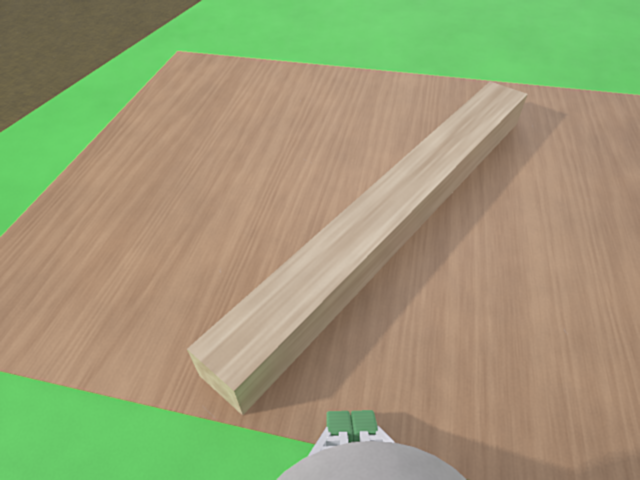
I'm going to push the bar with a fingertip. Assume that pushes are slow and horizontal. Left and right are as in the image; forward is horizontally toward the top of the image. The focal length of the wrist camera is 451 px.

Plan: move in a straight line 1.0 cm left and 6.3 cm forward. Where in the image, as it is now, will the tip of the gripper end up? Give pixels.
(322, 280)

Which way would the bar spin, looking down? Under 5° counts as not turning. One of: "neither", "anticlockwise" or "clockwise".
clockwise
